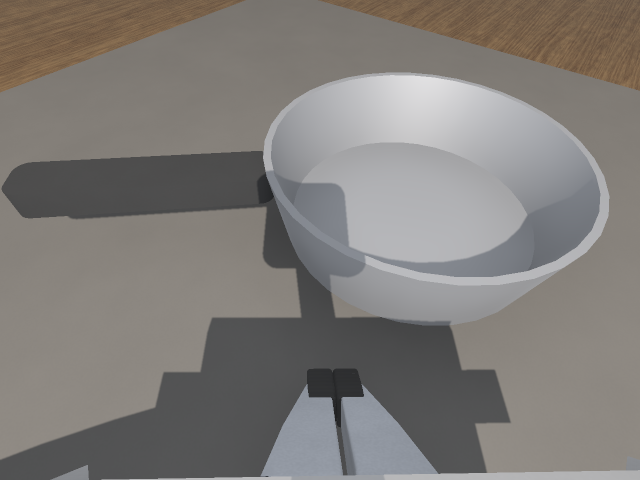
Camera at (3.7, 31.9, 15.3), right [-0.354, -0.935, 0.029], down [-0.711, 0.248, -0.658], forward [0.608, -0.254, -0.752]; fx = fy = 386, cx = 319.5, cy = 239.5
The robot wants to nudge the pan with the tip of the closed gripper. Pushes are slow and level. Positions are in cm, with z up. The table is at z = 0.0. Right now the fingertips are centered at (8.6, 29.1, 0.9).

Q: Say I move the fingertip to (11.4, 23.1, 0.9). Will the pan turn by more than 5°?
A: Yes.

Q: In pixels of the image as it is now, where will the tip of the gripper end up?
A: (430, 281)

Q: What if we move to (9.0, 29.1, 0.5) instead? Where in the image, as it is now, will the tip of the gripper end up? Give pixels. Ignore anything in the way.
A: (328, 376)

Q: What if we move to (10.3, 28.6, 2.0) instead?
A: (328, 324)

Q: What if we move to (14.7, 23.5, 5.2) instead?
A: (406, 165)
